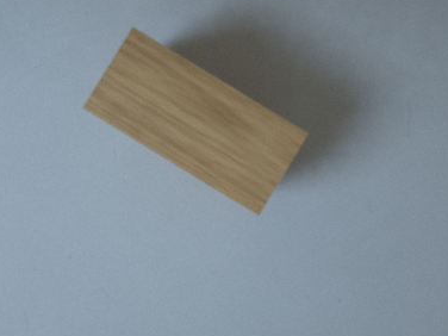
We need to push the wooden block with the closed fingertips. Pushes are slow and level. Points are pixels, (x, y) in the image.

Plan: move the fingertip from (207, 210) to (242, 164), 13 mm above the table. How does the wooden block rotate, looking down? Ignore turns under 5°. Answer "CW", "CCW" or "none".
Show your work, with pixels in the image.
In the image, it goes mostly up.
The center of mass is at (195, 123).
The push's line passes right of the center of mass.
Pushing up, right of the center of mass, turns it counterclockwise.
Answer: CCW
